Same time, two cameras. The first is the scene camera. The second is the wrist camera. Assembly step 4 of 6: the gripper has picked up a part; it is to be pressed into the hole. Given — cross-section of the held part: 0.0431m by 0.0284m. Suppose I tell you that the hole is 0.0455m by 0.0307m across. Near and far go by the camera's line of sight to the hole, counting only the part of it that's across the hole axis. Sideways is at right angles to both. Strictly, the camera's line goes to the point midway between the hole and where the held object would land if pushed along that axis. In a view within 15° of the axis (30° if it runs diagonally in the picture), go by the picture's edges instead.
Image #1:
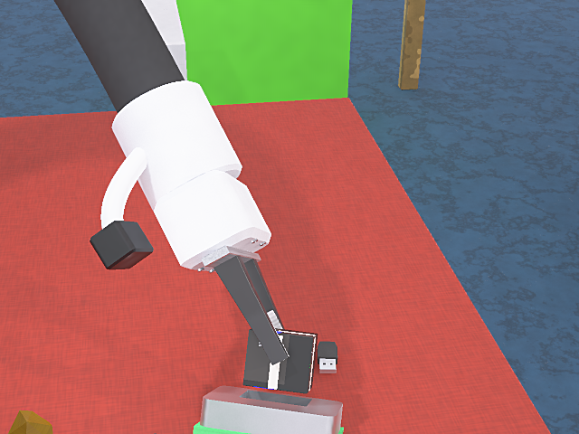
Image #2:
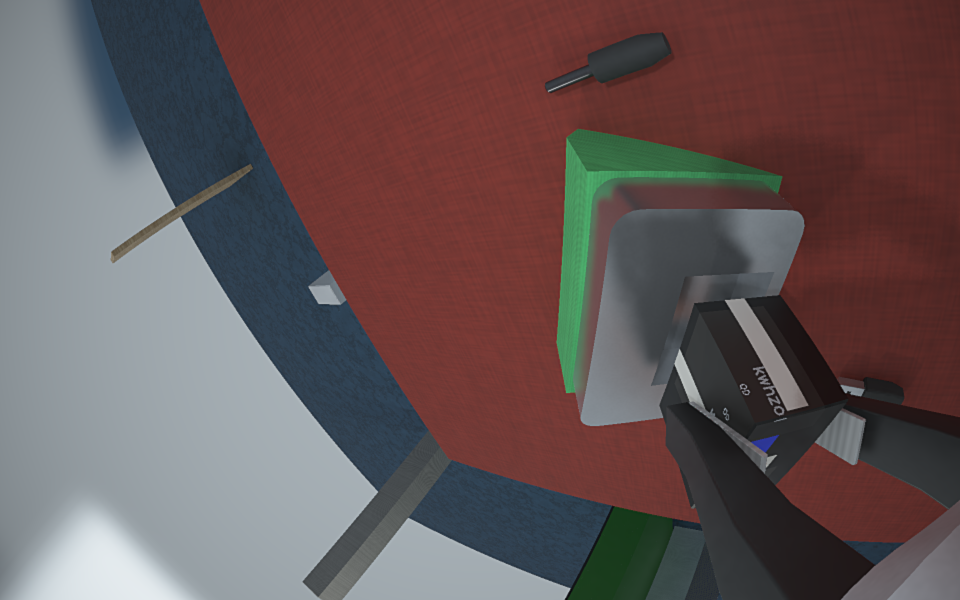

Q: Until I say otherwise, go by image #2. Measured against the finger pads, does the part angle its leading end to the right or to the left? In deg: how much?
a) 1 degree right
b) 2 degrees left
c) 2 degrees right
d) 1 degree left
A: c

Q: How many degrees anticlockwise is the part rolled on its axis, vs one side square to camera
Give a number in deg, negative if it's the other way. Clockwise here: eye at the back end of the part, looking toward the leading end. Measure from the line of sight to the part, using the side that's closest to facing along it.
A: -35

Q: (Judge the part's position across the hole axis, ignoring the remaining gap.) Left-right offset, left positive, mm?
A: 1.2 mm

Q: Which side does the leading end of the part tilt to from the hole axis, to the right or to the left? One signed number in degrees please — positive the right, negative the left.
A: 0

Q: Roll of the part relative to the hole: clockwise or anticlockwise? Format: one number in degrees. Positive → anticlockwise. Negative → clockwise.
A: 1
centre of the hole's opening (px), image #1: (276, 398)
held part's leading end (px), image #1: (278, 386)
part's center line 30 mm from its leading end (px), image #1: (282, 342)
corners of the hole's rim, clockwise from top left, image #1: (238, 396), (247, 390), (312, 399), (306, 406)
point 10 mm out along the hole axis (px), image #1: (277, 383)
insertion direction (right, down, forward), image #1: [-0.11, 0.99, -0.03]
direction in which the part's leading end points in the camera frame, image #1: [-0.11, 0.99, -0.03]
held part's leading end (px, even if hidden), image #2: (717, 353)
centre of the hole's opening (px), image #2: (710, 333)
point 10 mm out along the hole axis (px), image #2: (723, 357)
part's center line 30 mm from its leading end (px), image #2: (756, 438)
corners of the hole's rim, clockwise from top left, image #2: (684, 276), (774, 271), (728, 375), (650, 385)
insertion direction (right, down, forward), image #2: [-0.02, -0.65, 0.76]
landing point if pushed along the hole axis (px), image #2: (707, 335)
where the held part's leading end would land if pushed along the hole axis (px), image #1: (276, 398)
